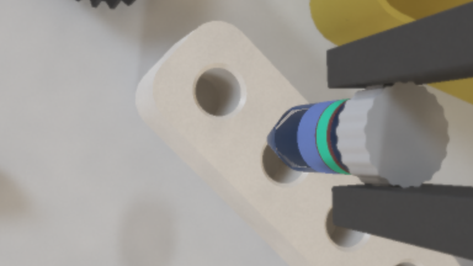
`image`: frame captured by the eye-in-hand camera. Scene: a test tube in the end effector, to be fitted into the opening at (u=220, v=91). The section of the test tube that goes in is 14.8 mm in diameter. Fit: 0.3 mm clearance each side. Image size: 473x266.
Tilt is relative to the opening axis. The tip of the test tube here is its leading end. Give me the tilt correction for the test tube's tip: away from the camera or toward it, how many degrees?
Away from the camera, 3°
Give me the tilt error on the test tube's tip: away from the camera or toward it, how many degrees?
Toward the camera, 3°
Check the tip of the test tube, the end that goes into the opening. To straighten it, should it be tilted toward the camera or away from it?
Away from it
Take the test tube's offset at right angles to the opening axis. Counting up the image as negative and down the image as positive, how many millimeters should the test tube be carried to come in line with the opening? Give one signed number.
-16.3 mm
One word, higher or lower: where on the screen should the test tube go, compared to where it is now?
higher
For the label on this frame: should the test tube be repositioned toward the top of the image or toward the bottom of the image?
Top
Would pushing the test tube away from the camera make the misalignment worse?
No
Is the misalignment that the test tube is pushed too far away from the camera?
No
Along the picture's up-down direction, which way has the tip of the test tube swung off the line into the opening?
Upward
